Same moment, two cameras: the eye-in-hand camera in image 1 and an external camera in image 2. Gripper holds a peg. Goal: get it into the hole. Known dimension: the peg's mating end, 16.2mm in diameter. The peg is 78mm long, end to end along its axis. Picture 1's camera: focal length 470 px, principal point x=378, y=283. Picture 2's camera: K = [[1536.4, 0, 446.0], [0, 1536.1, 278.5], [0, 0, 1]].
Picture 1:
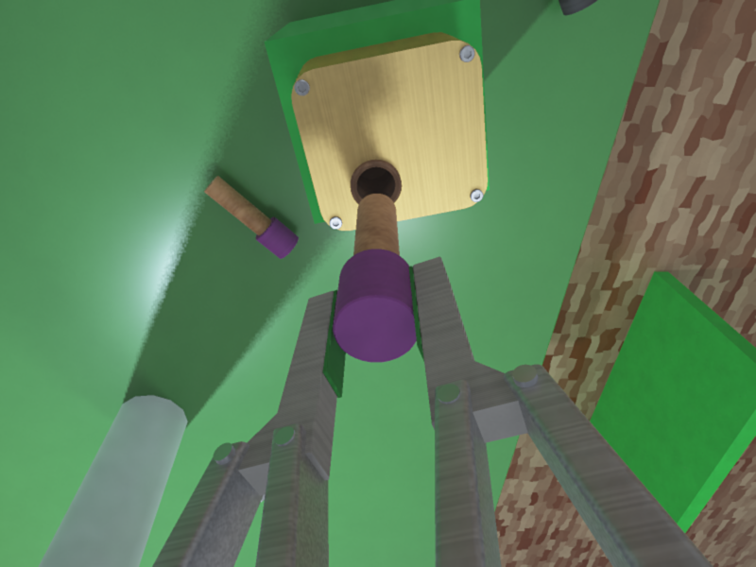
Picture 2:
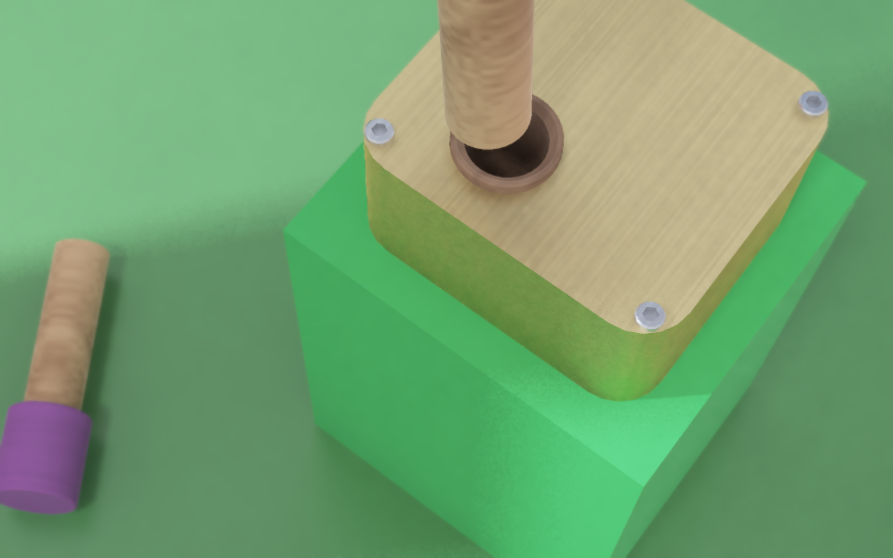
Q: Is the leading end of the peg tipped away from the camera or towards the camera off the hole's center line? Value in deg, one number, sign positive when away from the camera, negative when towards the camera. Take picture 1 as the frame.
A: -0.2

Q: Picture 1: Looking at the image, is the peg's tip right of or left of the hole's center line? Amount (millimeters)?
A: left, 1.6 mm

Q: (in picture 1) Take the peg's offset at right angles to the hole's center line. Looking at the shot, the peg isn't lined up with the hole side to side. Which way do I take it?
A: Right

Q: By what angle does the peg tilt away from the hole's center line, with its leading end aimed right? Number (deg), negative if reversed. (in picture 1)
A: 4.1

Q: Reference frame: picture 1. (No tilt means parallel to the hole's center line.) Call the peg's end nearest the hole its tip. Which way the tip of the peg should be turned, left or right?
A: It should be turned to the left.

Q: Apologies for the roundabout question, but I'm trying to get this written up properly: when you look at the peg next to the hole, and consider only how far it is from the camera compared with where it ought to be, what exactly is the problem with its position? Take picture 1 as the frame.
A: It's too far from the camera
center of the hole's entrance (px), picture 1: x=376, y=187
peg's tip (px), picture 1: x=376, y=211
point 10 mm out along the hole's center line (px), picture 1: x=377, y=195
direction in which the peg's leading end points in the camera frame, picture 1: [0.00, -0.55, 0.84]
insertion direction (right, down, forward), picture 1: [-0.07, -0.54, 0.84]
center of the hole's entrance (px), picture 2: x=507, y=135
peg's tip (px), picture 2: x=488, y=112
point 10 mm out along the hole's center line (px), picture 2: x=510, y=109
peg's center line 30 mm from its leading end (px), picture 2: x=486, y=14
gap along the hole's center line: 14.0 mm
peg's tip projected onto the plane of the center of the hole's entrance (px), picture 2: x=484, y=149
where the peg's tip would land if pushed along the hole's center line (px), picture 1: x=374, y=198
